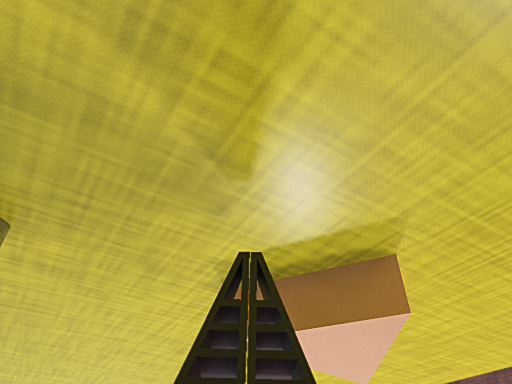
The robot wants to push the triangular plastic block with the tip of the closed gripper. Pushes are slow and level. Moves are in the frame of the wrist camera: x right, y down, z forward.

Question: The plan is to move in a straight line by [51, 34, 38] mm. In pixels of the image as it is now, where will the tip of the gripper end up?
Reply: [374, 326]

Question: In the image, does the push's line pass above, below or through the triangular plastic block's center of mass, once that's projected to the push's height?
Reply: Above it

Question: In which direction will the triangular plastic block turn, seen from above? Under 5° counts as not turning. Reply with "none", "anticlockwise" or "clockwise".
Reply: clockwise
